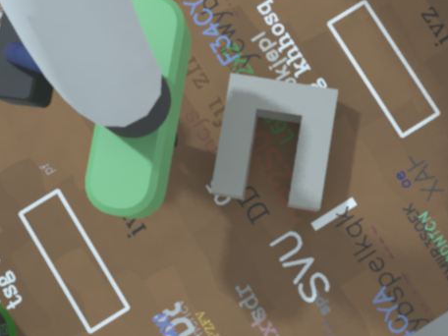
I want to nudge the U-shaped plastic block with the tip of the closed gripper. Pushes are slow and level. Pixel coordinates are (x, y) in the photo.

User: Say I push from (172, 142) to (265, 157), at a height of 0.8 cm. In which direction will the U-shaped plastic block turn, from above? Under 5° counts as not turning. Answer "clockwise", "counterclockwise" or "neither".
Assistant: counterclockwise
